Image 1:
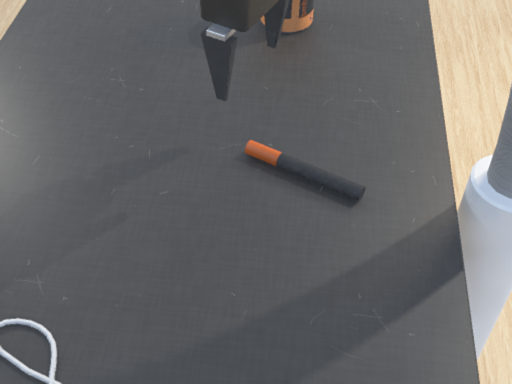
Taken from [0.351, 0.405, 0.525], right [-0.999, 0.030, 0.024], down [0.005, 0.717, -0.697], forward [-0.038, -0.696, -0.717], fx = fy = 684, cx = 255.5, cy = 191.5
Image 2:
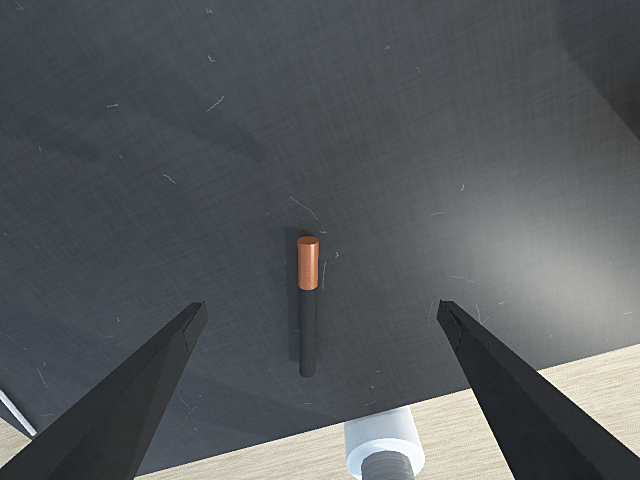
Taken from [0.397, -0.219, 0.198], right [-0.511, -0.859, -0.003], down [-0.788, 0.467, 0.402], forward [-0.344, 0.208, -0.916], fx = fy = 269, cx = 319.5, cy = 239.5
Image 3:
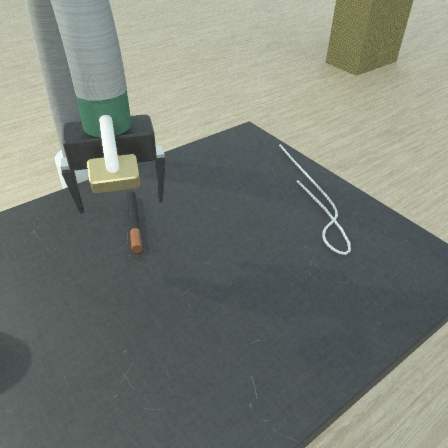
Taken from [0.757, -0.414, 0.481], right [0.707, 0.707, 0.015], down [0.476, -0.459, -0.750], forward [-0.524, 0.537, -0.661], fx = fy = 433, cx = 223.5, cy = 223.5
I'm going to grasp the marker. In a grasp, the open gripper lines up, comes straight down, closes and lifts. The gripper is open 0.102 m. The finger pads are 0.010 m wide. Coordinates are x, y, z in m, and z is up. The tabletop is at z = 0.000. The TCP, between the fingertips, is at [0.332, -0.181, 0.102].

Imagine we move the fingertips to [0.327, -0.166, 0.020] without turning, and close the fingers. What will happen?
The fingers miss it, and close on air.

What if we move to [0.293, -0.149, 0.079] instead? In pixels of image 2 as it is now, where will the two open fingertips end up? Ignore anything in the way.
[222, 353] and [395, 352]

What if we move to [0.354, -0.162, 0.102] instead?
[138, 290] and [377, 289]

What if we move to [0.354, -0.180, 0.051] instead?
[213, 228] and [388, 227]

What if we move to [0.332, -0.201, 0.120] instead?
[230, 319] and [512, 317]

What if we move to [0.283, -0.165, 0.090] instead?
[250, 369] and [434, 368]

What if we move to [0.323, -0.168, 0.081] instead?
[214, 305] and [405, 304]
